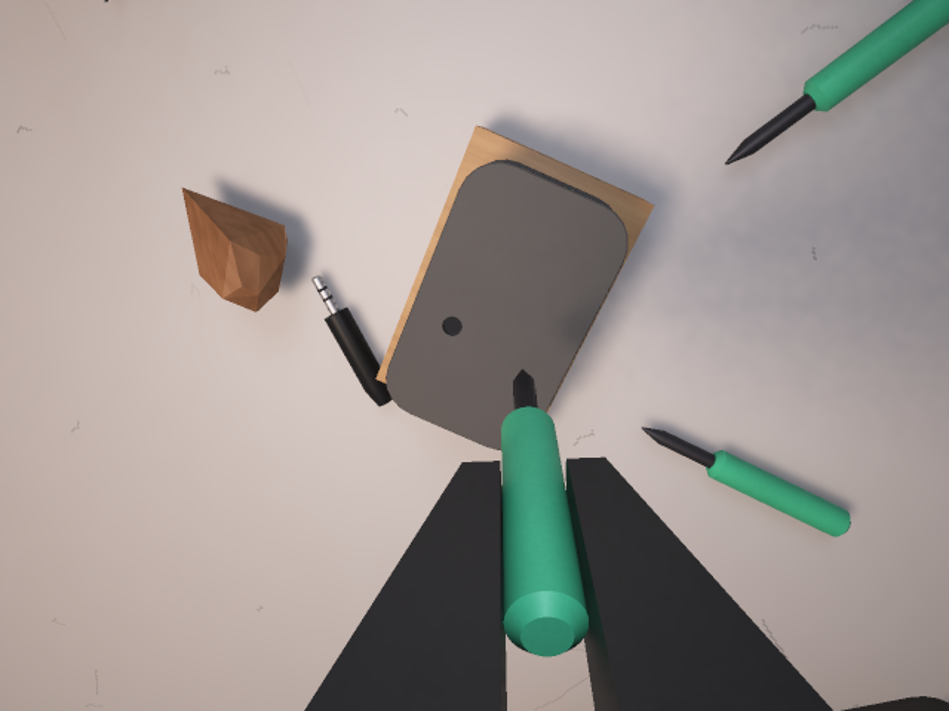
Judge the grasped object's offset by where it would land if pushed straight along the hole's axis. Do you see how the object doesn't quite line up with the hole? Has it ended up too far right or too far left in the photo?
It's ended up too far right.
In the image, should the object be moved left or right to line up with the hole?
Left
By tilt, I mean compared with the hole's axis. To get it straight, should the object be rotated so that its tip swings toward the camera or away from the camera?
Away from the camera
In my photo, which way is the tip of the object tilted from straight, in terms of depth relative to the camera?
Toward the camera
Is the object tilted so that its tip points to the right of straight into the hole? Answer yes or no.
no
